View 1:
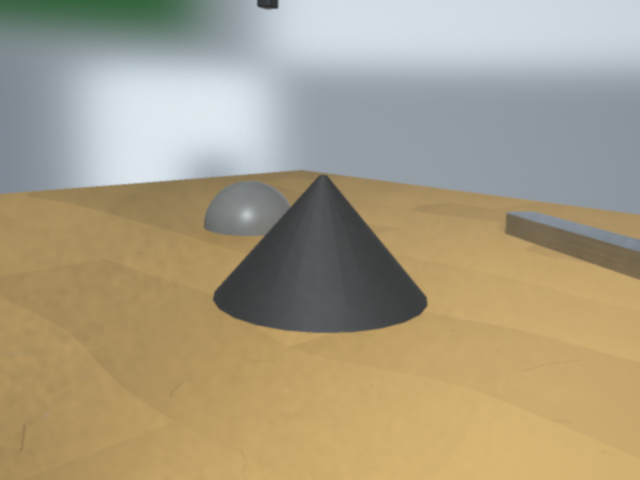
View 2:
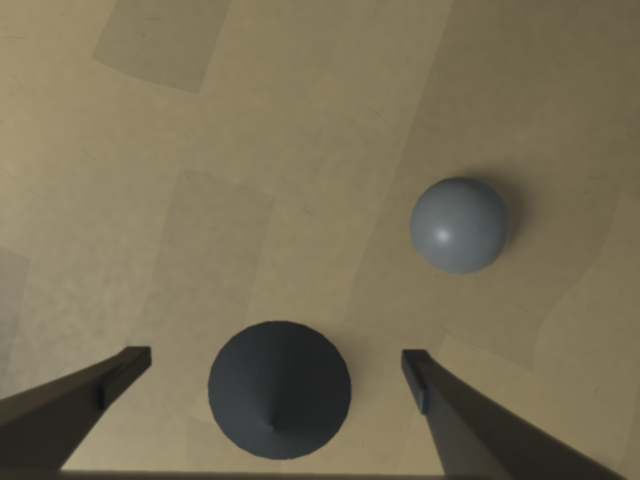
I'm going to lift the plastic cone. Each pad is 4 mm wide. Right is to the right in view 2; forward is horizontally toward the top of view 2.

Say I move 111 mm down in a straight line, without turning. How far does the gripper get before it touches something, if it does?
All the way
